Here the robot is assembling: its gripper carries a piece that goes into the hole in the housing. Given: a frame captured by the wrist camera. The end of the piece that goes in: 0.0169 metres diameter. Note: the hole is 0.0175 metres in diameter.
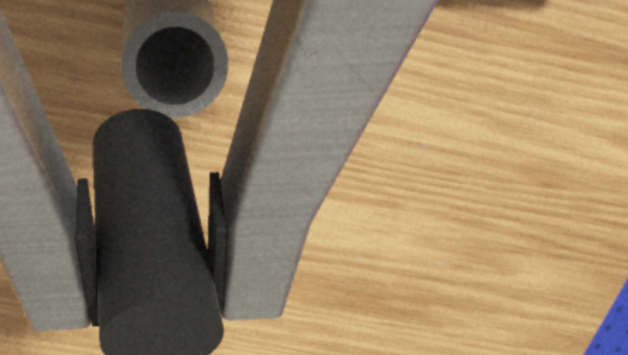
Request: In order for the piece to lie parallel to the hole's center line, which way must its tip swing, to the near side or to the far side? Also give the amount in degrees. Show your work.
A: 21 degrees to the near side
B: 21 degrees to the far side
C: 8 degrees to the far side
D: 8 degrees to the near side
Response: If it were straight, the piece would be seen about 21° from end-on
It's seen about 42° from end-on
Its rear end leans 42 - 21 = 21° to the far side, so its tip points to the near side
=> B

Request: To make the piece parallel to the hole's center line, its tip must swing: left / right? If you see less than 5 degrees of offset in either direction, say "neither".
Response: neither
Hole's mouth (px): (175, 66)
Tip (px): (137, 144)
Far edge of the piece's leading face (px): (140, 176)
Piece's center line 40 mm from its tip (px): (161, 333)
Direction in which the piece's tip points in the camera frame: [-0.11, -0.77, 0.62]
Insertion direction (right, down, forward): [-0.03, -0.50, 0.87]
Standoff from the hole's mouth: 45.1 mm
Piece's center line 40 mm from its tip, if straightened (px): (138, 255)
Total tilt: 22 degrees
